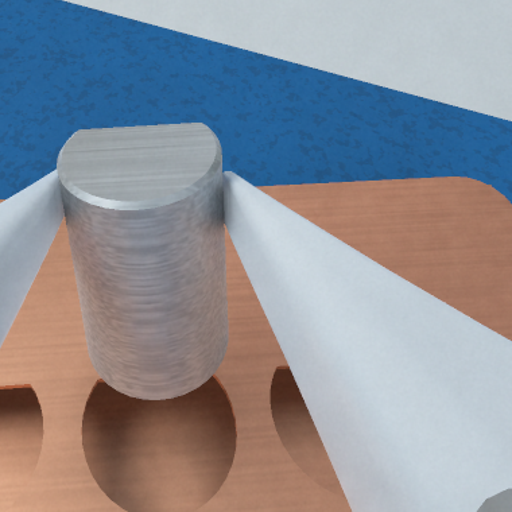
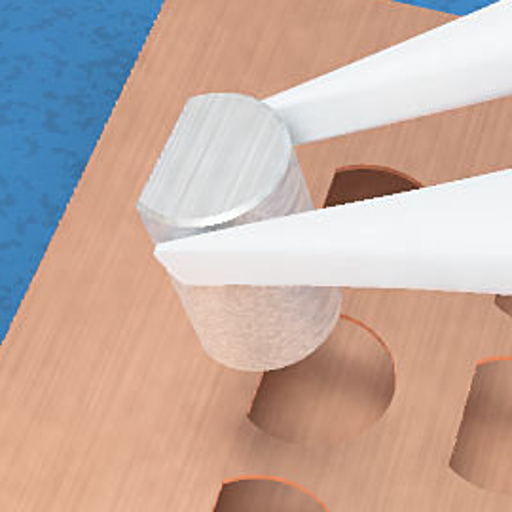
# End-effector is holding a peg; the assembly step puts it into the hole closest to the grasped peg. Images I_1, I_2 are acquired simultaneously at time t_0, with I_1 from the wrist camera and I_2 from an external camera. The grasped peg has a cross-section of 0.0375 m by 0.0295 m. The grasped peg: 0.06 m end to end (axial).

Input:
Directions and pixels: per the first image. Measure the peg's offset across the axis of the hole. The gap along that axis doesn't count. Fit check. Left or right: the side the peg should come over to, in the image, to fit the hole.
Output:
Right

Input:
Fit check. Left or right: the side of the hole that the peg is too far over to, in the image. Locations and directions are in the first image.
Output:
Left

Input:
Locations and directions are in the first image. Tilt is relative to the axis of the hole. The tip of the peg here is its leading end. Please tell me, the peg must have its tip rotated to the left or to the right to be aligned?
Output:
To the left.

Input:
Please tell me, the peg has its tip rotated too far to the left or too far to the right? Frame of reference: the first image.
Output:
Too far to the right.

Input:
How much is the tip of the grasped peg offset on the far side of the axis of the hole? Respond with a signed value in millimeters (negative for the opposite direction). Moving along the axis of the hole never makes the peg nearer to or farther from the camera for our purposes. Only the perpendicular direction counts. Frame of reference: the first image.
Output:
12.0

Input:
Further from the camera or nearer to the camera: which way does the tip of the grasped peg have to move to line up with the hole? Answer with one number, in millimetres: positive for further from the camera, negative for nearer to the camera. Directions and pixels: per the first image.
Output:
-12.0

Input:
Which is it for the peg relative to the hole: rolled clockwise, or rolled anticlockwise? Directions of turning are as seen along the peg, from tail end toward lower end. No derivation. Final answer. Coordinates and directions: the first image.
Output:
clockwise

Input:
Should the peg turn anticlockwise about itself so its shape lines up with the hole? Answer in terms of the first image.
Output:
yes

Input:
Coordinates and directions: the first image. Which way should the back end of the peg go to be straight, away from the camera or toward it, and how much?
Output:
Toward the camera, 11 degrees.

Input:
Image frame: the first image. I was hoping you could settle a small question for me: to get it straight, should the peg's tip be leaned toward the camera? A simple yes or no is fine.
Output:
No
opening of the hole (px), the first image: [159, 424]
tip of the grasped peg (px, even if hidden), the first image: [157, 335]
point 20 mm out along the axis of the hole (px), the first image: [161, 390]
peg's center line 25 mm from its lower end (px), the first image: [150, 264]
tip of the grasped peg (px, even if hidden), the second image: [268, 309]
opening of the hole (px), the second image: [314, 375]
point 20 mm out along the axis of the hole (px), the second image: [315, 330]
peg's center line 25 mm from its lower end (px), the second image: [243, 249]
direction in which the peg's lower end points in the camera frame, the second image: [0.15, 0.54, 0.83]
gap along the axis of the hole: 24.0 mm
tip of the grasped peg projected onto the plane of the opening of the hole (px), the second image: [268, 364]
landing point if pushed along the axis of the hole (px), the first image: [156, 378]

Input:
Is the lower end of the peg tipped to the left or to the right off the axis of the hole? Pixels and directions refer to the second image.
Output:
right

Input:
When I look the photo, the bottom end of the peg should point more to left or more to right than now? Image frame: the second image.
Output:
left
